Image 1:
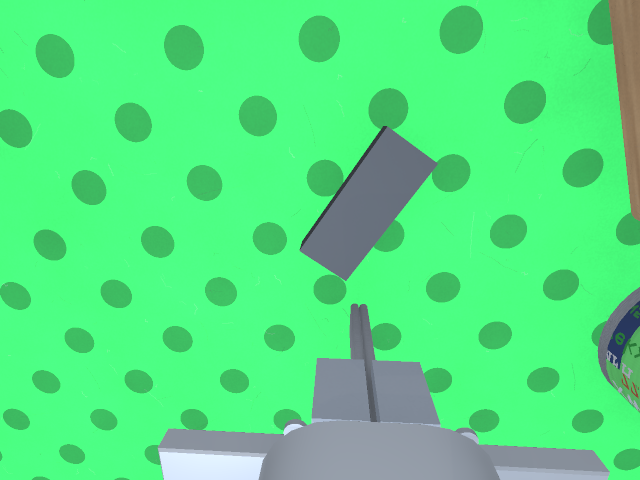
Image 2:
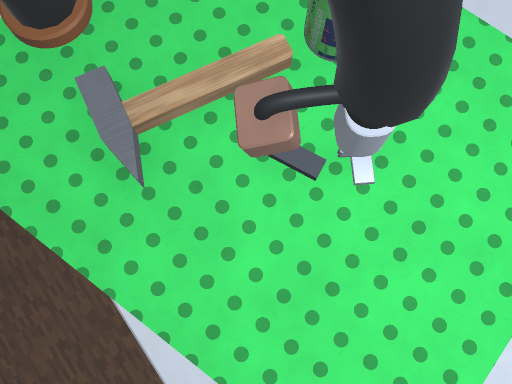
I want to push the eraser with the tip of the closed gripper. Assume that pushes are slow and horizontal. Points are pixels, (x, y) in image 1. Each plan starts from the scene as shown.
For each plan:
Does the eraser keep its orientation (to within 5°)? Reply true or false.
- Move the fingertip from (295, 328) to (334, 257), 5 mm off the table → true
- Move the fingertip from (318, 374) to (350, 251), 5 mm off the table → true
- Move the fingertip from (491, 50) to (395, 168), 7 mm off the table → true
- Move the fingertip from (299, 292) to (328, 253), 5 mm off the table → true
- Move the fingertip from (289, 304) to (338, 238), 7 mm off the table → true
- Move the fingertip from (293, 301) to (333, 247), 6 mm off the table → true
